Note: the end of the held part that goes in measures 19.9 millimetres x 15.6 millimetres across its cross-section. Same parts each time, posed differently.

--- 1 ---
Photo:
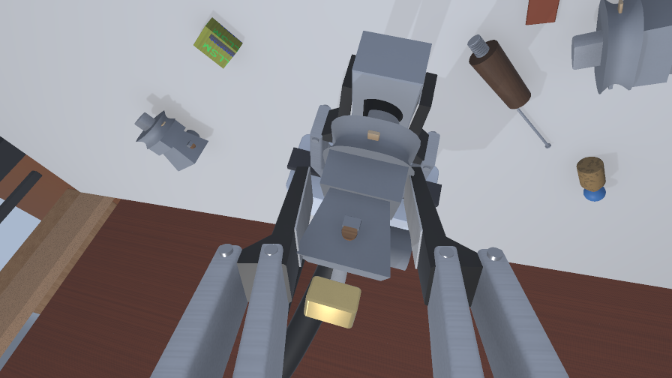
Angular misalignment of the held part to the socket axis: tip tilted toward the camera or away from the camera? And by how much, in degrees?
0 deg
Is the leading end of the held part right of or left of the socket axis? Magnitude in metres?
0.0016 m right
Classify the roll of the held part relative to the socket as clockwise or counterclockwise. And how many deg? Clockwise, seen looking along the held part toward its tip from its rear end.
0 deg
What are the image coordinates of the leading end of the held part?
(380, 120)
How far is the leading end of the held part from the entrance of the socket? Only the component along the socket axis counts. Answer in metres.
0.0026 m

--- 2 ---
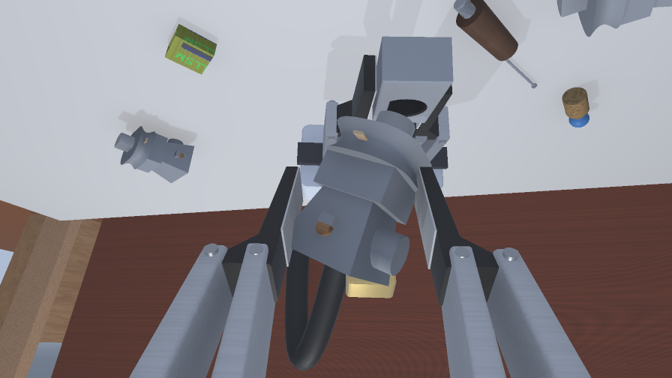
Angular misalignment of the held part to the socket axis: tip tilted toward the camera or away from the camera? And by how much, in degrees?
4 deg away
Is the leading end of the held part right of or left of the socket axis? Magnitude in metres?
0.0033 m left
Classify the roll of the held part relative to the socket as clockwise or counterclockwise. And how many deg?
28 deg counterclockwise
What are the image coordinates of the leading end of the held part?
(396, 120)
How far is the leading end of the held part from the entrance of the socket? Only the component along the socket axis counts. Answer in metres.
0.0084 m

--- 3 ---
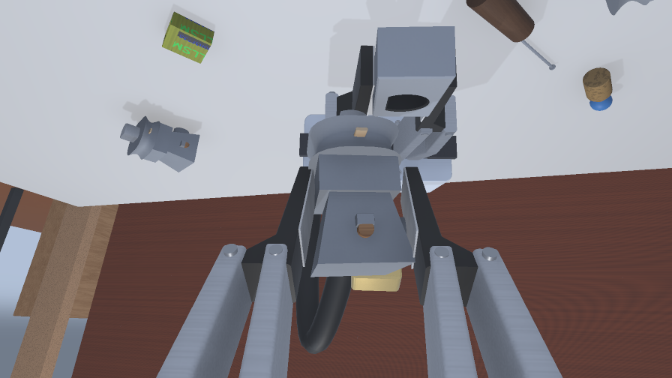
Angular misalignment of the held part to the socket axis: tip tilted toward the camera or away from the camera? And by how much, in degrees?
14 deg away
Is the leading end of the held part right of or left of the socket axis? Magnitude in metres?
0.0259 m left
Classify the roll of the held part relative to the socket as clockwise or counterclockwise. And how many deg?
11 deg clockwise
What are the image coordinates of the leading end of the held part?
(349, 120)
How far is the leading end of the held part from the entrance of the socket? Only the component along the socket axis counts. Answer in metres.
0.0046 m

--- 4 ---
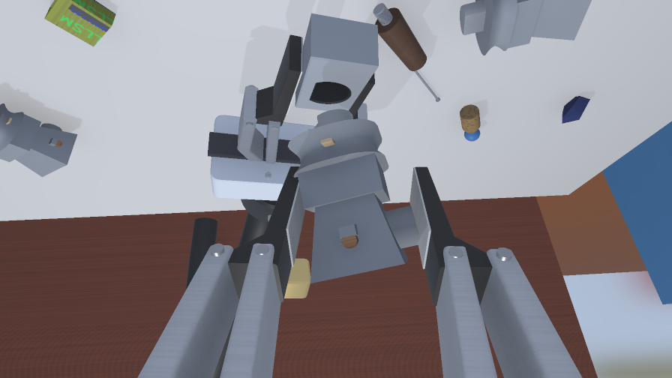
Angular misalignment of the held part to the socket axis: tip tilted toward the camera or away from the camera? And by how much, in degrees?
1 deg away
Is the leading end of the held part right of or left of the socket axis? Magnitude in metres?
0.0024 m right
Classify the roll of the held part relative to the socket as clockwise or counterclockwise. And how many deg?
27 deg counterclockwise
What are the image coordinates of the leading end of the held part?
(332, 118)
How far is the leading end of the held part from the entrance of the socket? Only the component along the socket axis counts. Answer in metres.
0.0136 m

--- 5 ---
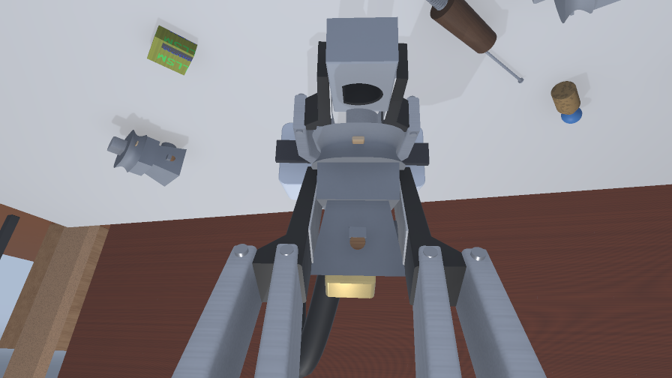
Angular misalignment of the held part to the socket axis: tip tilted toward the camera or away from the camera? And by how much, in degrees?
0 deg
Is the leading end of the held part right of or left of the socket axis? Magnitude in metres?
0.0000 m
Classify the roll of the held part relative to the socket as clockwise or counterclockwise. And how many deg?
0 deg
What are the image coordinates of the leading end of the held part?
(358, 116)
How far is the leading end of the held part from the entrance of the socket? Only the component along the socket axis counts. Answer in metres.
0.0110 m

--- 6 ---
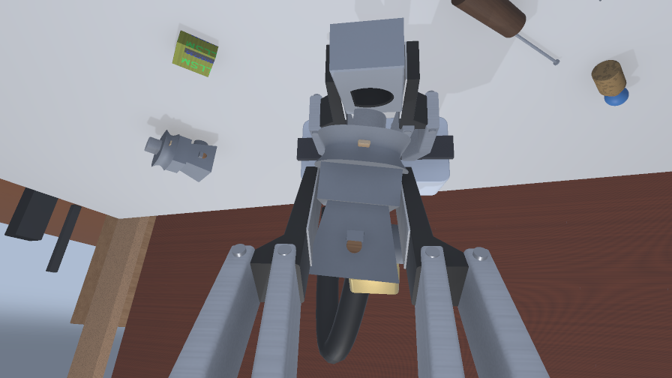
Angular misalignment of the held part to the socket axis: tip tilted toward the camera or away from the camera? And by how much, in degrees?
0 deg
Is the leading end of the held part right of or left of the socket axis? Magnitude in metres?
0.0014 m left
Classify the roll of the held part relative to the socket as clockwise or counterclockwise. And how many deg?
7 deg clockwise
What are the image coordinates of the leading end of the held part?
(365, 115)
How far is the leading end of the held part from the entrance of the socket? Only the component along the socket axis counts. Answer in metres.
0.0079 m

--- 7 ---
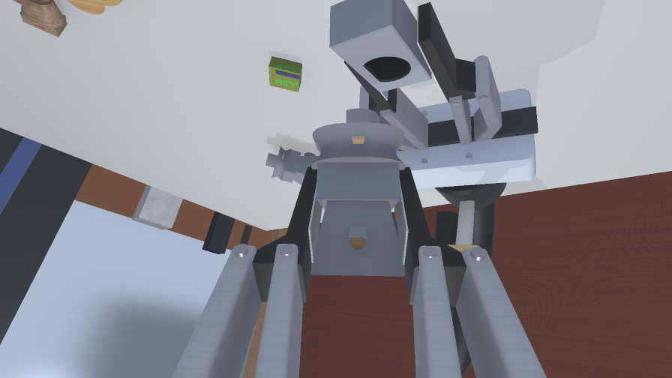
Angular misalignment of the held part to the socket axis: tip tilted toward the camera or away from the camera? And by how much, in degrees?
0 deg
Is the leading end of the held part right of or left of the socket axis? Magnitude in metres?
0.0133 m left
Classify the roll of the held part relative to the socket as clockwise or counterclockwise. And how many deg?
29 deg clockwise
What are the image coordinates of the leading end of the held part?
(358, 116)
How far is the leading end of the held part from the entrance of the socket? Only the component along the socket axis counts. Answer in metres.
0.0226 m

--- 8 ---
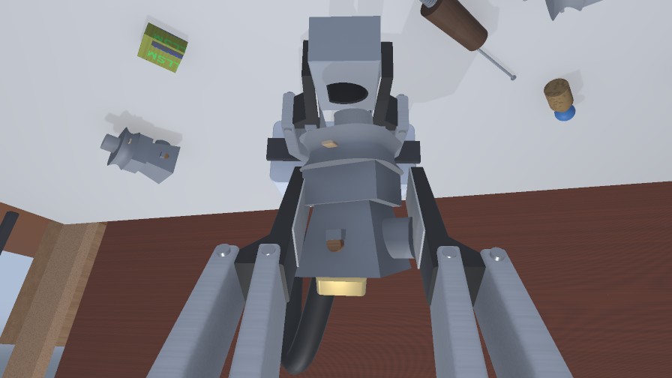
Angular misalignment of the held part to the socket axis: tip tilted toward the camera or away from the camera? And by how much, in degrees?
1 deg toward
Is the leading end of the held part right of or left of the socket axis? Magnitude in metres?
0.0041 m right
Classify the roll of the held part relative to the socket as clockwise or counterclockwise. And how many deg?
23 deg counterclockwise
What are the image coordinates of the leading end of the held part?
(351, 115)
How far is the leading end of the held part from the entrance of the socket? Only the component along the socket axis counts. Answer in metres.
0.0112 m
